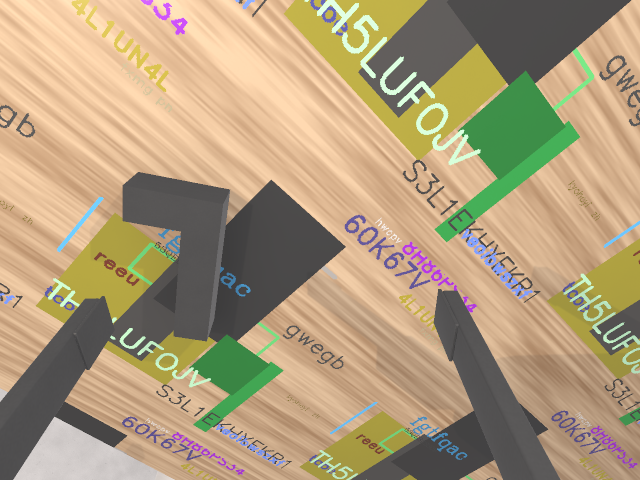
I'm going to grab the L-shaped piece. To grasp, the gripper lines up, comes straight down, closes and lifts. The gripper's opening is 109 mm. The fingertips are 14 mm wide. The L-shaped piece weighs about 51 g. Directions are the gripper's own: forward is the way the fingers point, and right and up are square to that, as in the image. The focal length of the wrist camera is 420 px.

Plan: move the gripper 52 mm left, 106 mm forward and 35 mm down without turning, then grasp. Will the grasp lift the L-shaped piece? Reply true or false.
true
